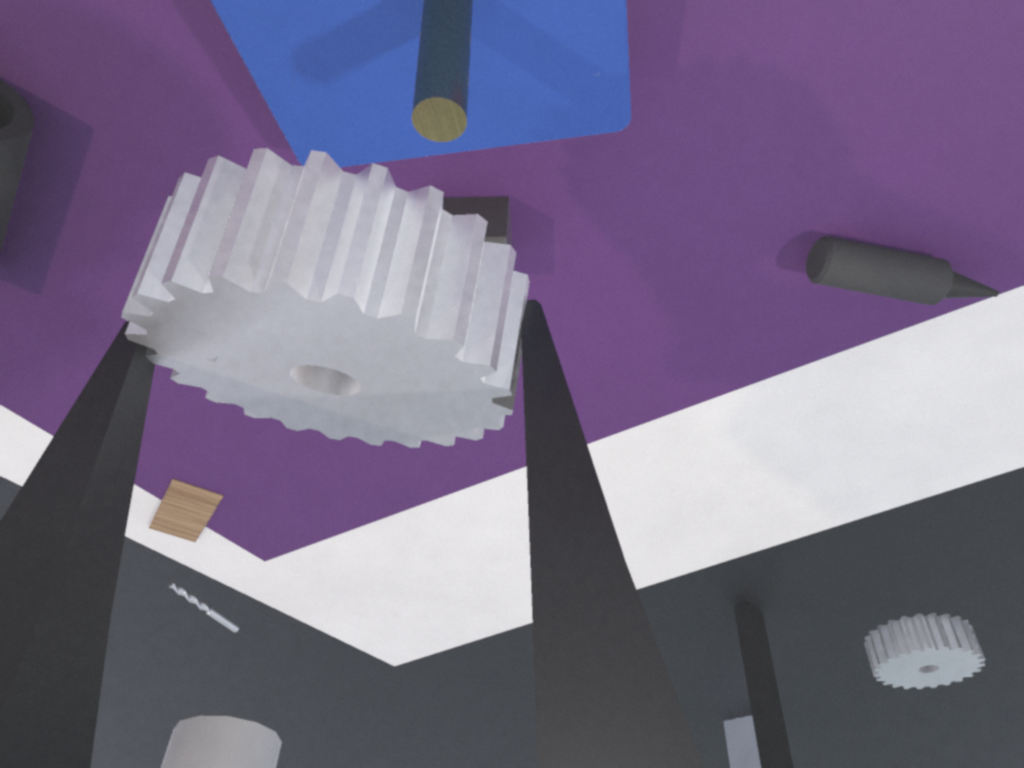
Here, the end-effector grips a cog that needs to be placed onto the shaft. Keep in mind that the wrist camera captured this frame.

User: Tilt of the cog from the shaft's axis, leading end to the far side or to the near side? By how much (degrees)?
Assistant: 8.1° to the near side
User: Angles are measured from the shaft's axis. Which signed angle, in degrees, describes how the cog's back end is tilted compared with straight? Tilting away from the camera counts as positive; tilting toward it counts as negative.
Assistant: +8.1°
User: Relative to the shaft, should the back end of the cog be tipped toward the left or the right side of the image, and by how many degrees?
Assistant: Toward the right side, 6.4 degrees
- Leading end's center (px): (354, 272)
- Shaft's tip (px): (439, 120)
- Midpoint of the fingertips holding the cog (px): (336, 315)
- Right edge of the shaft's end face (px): (466, 125)
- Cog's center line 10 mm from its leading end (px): (337, 336)
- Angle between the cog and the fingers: 11.7°
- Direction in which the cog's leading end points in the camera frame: [0.14, -0.91, 0.40]
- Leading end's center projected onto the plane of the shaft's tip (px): (375, 118)
